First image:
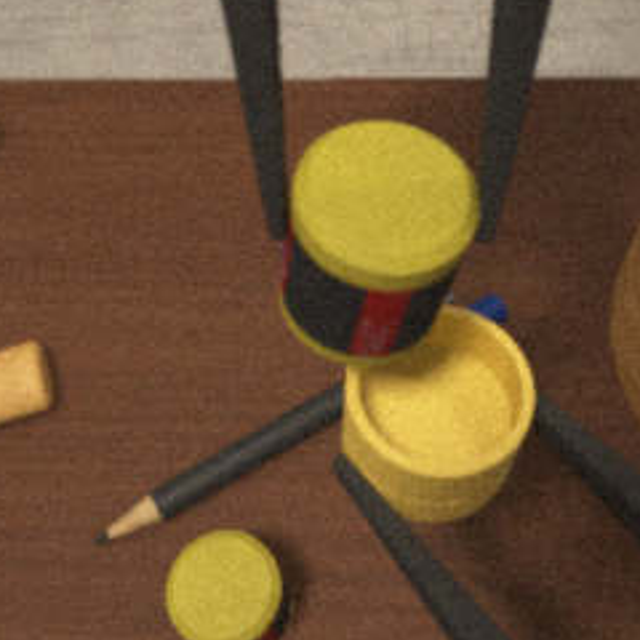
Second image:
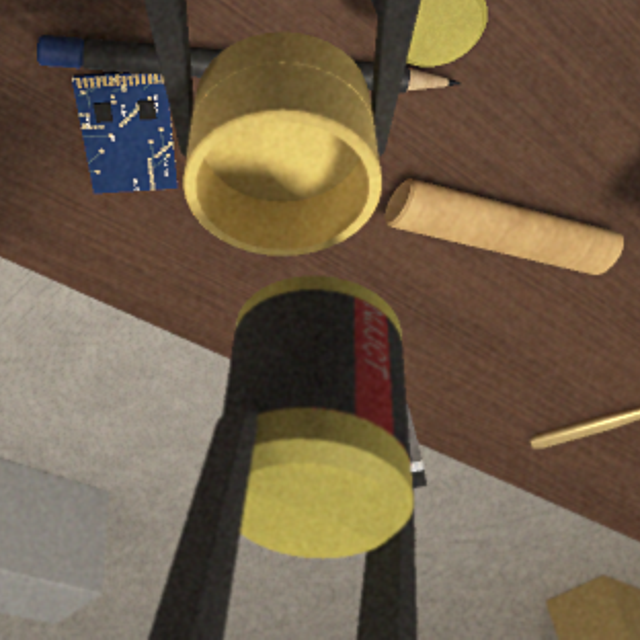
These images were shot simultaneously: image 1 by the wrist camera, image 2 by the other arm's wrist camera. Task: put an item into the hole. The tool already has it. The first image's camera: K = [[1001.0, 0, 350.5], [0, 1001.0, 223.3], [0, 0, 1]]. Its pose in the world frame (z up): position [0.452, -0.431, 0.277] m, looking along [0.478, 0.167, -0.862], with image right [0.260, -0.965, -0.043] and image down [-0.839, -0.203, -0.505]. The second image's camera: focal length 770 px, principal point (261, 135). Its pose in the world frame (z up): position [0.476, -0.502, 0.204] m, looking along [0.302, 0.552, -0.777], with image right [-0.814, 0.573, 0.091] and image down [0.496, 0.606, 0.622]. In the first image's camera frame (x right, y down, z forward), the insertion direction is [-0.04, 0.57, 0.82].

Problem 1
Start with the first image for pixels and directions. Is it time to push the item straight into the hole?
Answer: Not yet. Tilt the item's back end 6° left, pivoting on its leading end. Move the item 17 mm right and 6 mm towards the camera. Then guide it straight in.
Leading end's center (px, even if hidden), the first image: (357, 298)
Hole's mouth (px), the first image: (440, 385)
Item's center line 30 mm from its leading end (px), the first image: (387, 195)
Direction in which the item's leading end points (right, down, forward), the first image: [-0.14, 0.56, 0.82]
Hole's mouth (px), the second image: (282, 190)
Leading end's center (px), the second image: (318, 325)
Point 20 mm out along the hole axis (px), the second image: (282, 282)
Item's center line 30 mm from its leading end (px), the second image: (311, 496)
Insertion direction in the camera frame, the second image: [0.02, -0.63, 0.77]
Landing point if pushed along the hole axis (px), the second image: (315, 256)
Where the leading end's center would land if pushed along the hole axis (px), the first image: (354, 341)
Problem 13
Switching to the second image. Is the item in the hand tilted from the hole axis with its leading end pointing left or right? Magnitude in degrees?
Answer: Right, 4°
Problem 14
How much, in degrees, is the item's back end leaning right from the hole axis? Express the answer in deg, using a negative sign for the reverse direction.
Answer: -4
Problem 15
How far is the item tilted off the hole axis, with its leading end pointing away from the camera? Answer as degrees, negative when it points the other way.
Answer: 4
